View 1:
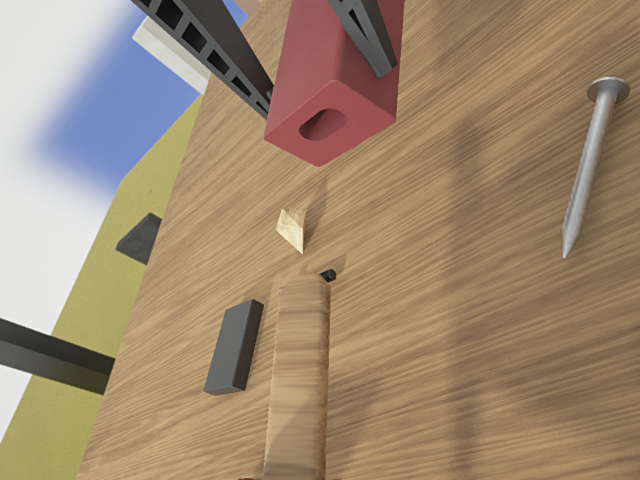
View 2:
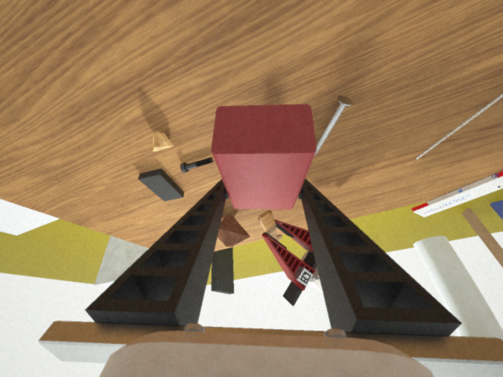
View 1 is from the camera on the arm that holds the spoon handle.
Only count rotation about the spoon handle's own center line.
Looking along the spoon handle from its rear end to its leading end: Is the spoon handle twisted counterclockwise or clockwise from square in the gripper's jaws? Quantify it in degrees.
counterclockwise, 23°
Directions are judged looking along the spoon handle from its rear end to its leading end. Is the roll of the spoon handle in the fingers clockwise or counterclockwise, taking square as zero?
counterclockwise
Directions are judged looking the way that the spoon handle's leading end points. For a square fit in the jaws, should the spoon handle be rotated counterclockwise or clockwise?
clockwise
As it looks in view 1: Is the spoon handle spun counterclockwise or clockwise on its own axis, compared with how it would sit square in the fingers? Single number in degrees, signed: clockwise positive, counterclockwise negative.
-23
